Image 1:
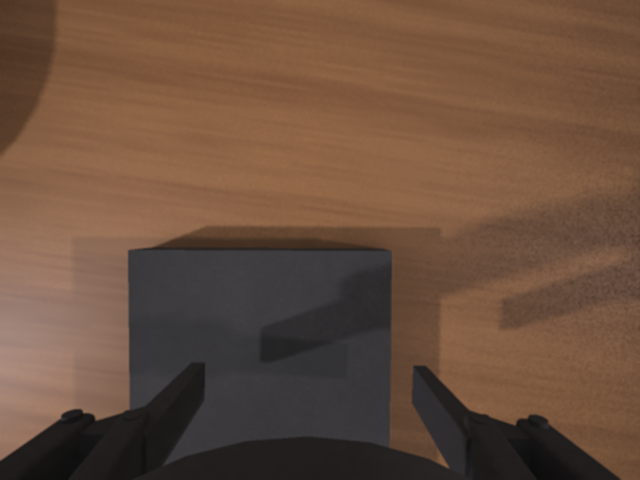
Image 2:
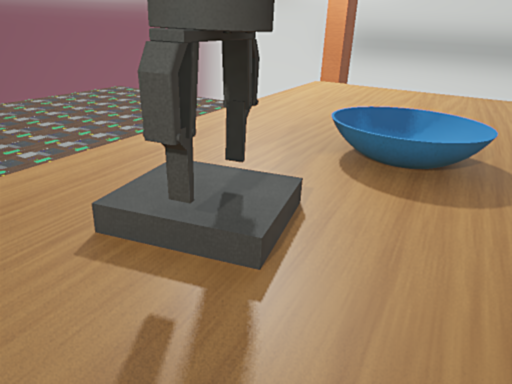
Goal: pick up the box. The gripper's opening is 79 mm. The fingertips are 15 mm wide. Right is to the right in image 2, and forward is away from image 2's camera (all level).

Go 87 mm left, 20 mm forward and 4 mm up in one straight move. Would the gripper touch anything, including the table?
No.
